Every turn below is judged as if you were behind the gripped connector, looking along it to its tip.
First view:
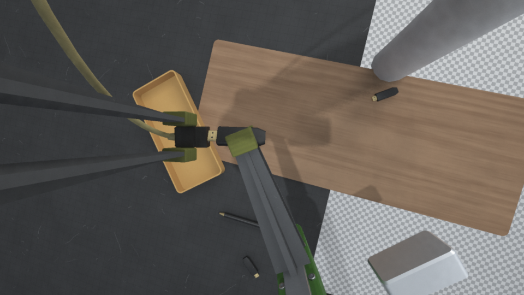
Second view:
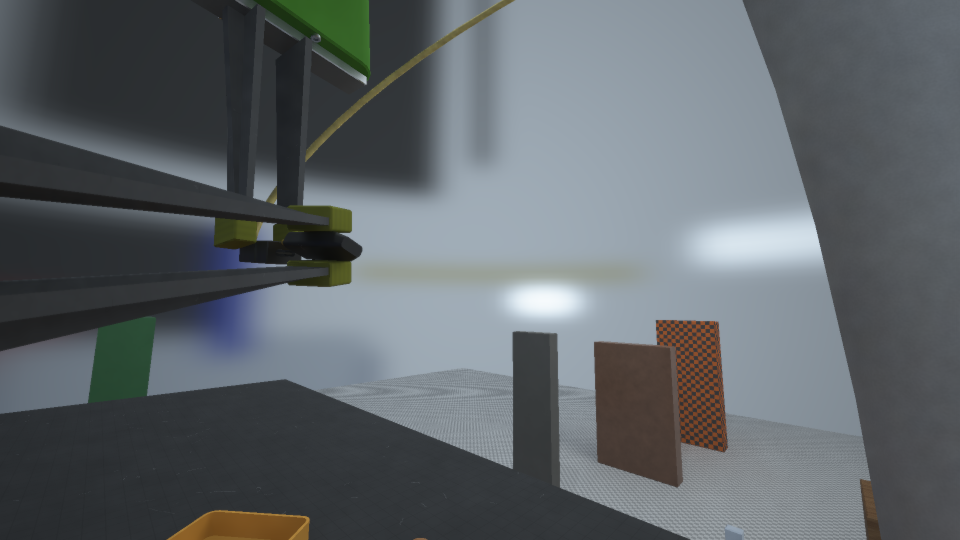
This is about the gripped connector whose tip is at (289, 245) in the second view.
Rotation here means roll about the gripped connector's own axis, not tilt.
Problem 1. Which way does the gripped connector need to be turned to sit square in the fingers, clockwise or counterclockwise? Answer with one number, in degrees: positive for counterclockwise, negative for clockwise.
29
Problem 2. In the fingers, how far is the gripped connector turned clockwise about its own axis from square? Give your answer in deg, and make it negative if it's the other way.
29
